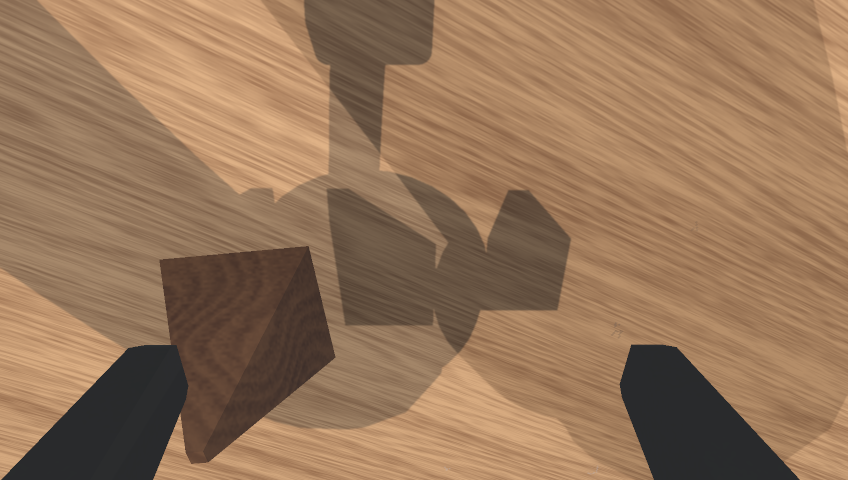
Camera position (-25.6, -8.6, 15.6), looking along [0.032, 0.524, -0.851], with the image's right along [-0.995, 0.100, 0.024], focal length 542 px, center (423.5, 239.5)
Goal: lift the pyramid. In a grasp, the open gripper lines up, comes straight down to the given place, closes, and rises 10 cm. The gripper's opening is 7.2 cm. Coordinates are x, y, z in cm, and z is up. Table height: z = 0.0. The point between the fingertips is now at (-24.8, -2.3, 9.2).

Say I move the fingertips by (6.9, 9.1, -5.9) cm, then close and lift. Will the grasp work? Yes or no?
No
